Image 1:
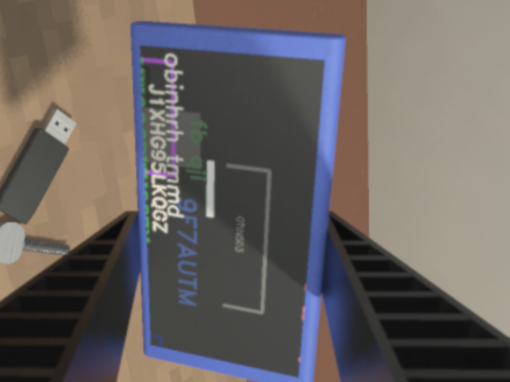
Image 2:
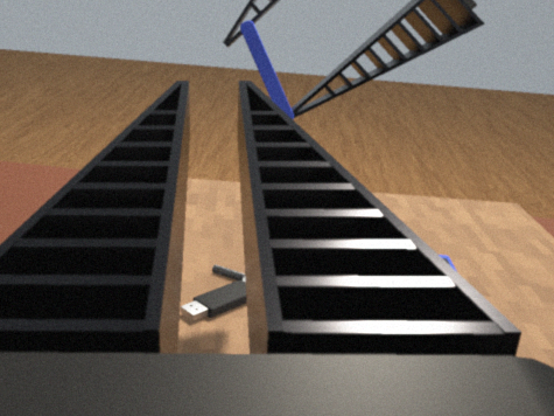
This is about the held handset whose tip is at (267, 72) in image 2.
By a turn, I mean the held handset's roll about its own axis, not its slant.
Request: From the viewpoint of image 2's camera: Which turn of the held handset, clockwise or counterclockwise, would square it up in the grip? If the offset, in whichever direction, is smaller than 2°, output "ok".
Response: Counterclockwise
